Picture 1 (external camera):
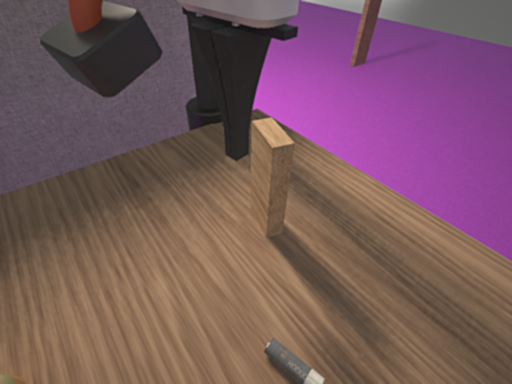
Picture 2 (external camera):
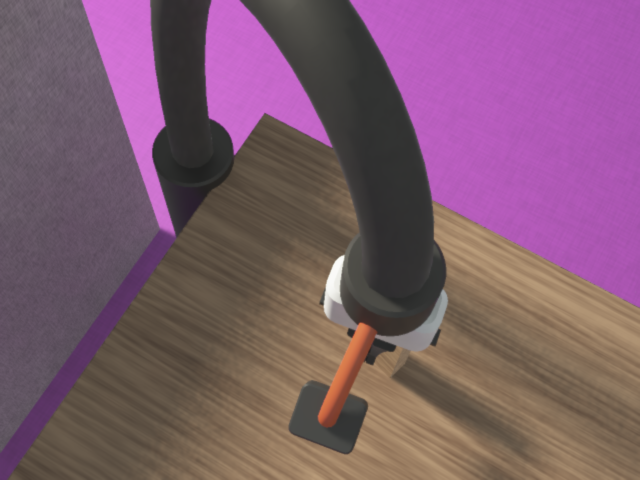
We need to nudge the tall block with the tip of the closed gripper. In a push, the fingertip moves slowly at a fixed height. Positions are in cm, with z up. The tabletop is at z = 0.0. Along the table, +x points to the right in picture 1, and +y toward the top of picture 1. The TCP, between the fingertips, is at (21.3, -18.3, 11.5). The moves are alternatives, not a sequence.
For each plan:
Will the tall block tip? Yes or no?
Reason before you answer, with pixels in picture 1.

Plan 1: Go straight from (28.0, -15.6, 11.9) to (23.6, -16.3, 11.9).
Center of mass: (268, 182)
Path: (306, 137) to (262, 139)
The push is 11.9 cm up, and the edge of the base is 1.2 cm past the center of mass.
Tipping takes table friction over about 0.1, and most tables have more.
Answer: Yes

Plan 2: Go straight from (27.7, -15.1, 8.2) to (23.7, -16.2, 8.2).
Center of mass: (268, 182)
Path: (298, 163) to (261, 168)
The push is 8.2 cm up, and the edge of the base is 1.1 cm past the center of mass.
Tipping takes table friction over about 0.1, and most tables have more.
Answer: Yes
